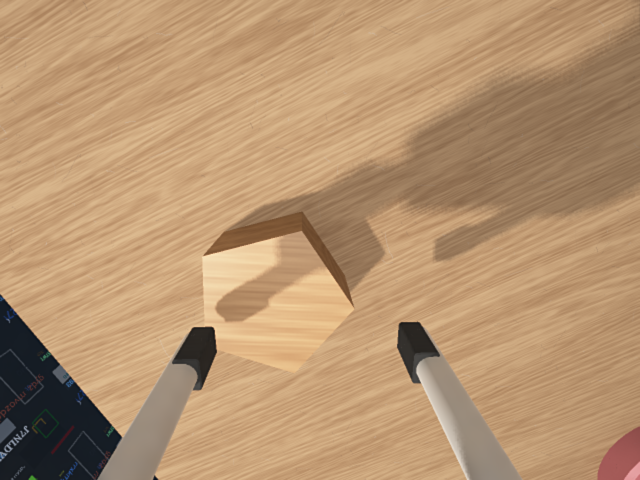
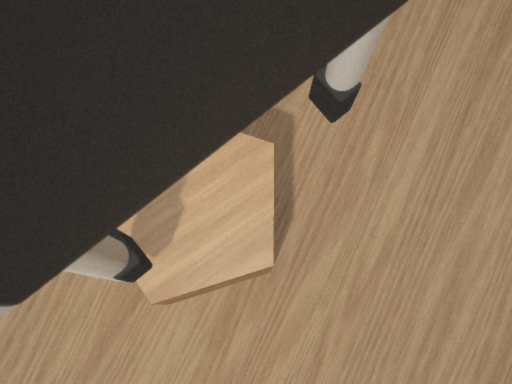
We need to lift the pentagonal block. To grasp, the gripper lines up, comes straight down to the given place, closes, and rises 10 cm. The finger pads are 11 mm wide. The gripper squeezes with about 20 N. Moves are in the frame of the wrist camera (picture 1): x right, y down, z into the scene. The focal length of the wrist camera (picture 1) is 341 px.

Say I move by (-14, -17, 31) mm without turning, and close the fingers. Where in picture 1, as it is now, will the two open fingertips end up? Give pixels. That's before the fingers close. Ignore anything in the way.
(207, 289) and (357, 286)

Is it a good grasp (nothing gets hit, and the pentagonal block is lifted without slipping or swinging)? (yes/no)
yes

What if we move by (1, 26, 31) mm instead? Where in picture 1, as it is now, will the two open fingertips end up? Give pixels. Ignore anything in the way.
(235, 372) and (385, 367)

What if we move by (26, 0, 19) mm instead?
(282, 328) and (442, 324)

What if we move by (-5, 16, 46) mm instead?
(231, 344) and (369, 341)

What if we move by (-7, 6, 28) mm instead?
(219, 334) and (371, 330)

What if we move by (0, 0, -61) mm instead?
(140, 413) and (452, 402)

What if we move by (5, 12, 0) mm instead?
(229, 368) and (410, 363)

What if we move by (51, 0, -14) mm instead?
(336, 350) and (533, 345)
